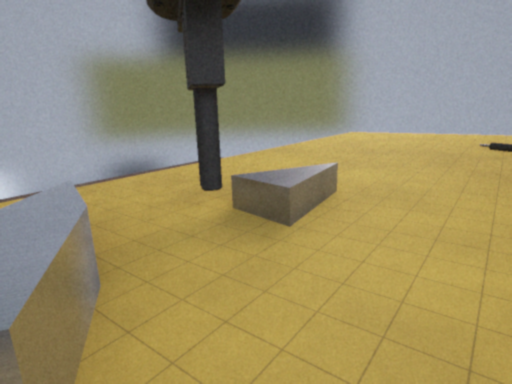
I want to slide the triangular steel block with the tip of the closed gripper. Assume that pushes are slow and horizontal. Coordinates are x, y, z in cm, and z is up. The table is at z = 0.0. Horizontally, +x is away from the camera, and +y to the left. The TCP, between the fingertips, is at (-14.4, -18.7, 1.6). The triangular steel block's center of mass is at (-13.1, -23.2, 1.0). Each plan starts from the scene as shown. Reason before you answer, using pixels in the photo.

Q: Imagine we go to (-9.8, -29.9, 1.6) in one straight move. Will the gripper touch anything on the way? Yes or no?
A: Path of the gripper's tip: (211, 187) to (380, 167)
Height above the table: 1.6 cm to 1.6 cm
After 1.0 cm, a finger hits the triangular steel block at (234, 175).
Answer: Yes

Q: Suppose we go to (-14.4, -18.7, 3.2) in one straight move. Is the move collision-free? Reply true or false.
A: Path of the gripper's tip: (211, 187) to (209, 159)
Height above the table: 1.6 cm to 3.2 cm
Nothing is in the way.
Answer: true

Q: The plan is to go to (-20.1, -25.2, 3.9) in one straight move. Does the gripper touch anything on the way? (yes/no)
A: Path of the gripper's tip: (211, 187) to (363, 160)
Height above the table: 1.6 cm to 3.9 cm
Nothing is in the way.
Answer: no

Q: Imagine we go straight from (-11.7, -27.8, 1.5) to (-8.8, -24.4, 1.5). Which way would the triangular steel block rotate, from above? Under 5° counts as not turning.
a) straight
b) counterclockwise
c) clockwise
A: Center of mass: (288, 190)
Path: (359, 176) to (299, 169)
Looking along the push, its line passes 4.0 cm right of the center of mass.
Pushing on the right turns it counterclockwise.
Answer: b

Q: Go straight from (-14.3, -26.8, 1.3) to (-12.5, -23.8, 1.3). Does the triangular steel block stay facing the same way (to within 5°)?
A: Center of mass: (288, 190)
Path: (355, 189) to (297, 183)
Looking along the push, its line passes 0.8 cm right of the center of mass.
Pushing on the right turns it counterclockwise.
Answer: No
